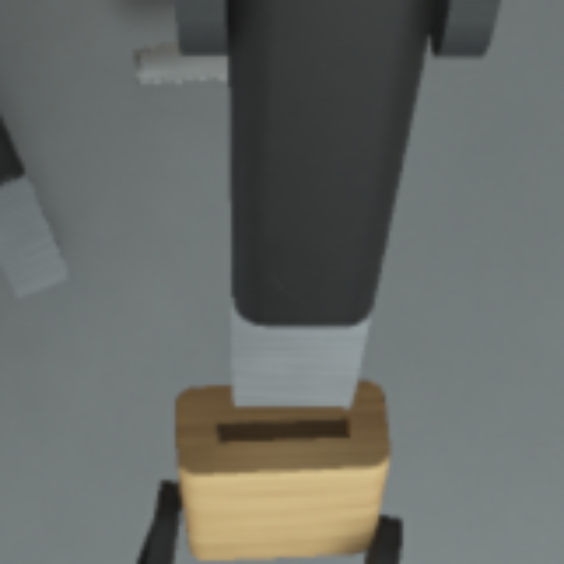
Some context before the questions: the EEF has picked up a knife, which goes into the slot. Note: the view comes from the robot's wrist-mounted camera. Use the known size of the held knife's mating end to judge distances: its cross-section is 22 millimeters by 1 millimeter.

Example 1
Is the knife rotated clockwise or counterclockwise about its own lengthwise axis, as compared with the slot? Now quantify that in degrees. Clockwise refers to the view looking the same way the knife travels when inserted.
3° clockwise
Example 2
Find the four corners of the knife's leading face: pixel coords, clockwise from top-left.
[234, 403], [350, 404], [350, 407], [234, 405]
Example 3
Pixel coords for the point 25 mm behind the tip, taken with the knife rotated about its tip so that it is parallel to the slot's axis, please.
[296, 318]
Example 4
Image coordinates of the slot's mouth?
[283, 429]
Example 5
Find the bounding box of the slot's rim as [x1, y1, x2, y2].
[217, 418, 349, 441]
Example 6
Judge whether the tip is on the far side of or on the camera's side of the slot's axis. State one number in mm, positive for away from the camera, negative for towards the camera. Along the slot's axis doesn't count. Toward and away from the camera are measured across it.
0.7
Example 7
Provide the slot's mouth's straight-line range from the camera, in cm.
21.9 cm
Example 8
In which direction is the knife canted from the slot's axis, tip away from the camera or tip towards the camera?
away
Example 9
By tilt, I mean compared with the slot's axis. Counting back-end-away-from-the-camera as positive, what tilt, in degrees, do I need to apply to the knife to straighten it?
6 degrees
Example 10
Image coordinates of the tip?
[292, 405]
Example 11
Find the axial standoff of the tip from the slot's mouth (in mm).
7.3
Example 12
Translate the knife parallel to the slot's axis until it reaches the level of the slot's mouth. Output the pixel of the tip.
[291, 426]
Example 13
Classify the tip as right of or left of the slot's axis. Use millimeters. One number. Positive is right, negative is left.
1.5
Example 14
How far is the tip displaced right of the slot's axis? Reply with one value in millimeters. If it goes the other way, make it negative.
1.5
